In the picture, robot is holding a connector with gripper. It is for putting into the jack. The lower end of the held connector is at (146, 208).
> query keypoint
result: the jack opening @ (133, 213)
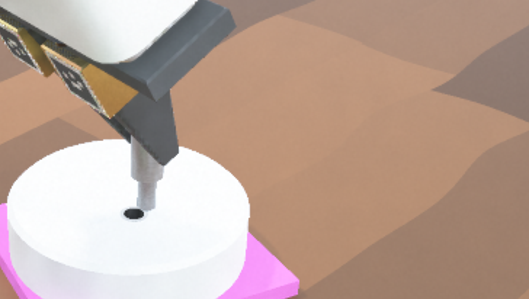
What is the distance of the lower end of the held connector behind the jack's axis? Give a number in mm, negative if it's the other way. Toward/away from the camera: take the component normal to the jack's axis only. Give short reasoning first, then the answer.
Lower end at (146, 208), jack at (133, 213)
Gap along the axis ≈ 7.5 mm
Pushed straight in, it lands at (145, 229)
Its miss has a component of 15.5 px toward the viewer
Scale that way ≈ 1.93 px/mm
Offset = 15.5 / 1.93 = 8.0 mm
So: -8.0
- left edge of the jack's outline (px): (123, 213)
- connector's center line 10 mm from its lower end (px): (147, 177)
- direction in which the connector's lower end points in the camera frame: [0.02, 0.88, 0.48]
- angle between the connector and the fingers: 29°
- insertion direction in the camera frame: [0.02, 0.86, 0.51]
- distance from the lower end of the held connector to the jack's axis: 8.8 mm
